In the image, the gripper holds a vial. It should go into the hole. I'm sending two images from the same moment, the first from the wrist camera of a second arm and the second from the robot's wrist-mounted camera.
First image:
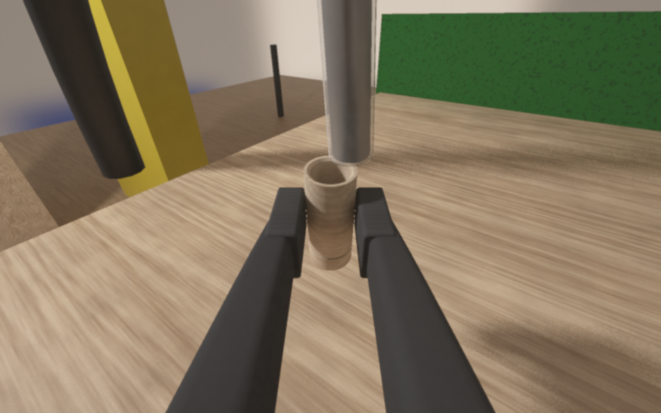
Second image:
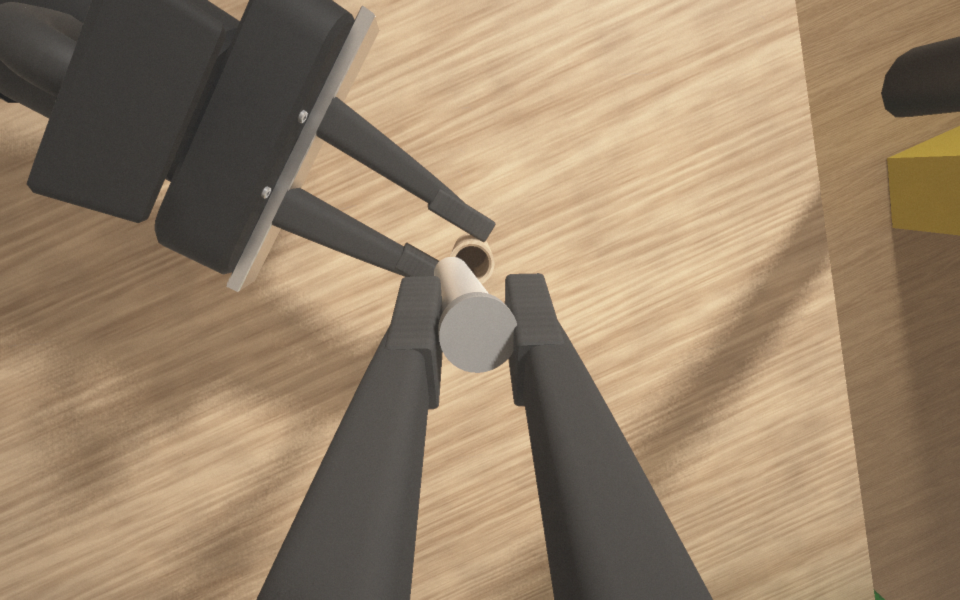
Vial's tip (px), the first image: (351, 157)
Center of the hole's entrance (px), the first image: (330, 170)
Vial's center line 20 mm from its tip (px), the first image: (349, 98)
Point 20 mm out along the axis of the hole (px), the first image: (330, 120)
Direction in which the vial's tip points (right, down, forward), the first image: [0.07, 0.81, 0.59]
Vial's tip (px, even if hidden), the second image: (451, 273)
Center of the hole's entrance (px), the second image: (471, 263)
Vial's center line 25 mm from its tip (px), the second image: (456, 284)
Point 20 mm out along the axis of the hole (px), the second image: (471, 271)
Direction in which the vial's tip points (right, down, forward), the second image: [-0.14, -0.22, 0.97]
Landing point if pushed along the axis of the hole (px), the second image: (452, 270)
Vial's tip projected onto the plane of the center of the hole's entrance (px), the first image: (349, 179)
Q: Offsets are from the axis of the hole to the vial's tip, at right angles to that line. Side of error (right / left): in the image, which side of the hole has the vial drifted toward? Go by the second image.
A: Left
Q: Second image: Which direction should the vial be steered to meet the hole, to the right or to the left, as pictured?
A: It should be steered to the right.
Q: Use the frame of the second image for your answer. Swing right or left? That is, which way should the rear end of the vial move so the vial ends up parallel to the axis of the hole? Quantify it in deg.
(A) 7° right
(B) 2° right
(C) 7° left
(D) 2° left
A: C
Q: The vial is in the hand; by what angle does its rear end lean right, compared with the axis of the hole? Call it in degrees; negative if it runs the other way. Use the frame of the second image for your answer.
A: 7
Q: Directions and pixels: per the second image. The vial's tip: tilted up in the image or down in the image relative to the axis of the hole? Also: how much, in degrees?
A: 1° down
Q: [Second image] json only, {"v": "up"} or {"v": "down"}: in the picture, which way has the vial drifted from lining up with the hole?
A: {"v": "down"}
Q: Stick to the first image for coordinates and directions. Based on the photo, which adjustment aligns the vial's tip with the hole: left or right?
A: Left
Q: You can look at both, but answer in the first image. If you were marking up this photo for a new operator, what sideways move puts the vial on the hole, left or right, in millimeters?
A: Left, 7.4 mm
